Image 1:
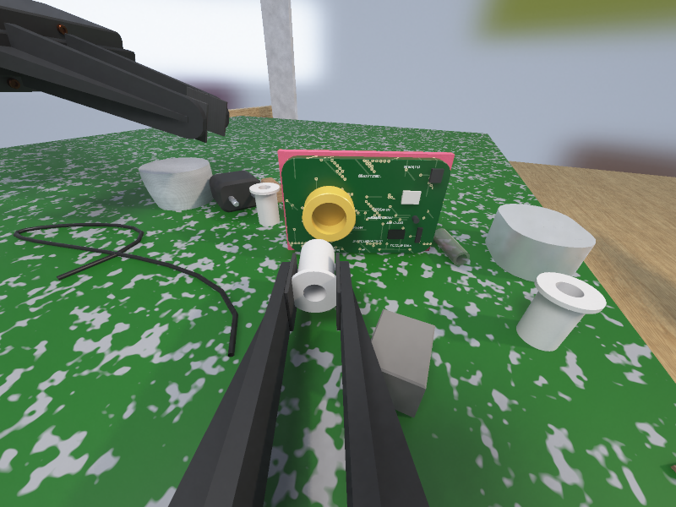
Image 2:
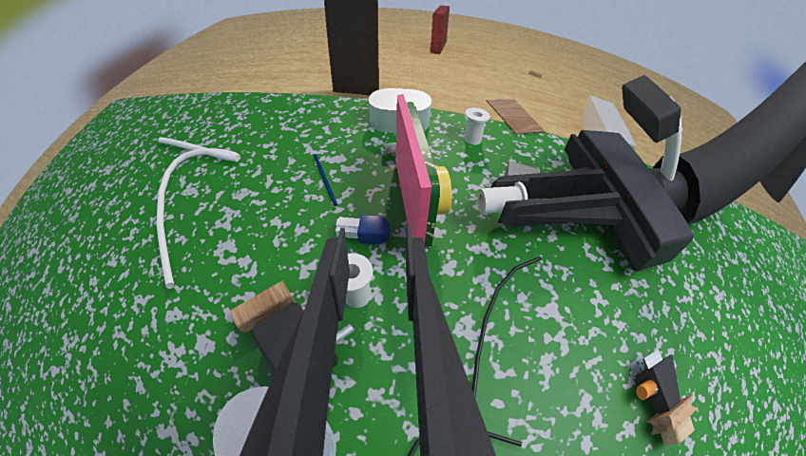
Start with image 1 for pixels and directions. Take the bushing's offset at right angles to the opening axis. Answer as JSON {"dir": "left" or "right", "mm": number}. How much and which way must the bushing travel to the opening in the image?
{"dir": "right", "mm": 5.0}

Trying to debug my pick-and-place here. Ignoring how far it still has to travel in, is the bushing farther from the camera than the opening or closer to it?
Farther

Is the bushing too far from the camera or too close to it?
Too far from the camera, by 7.1 mm.
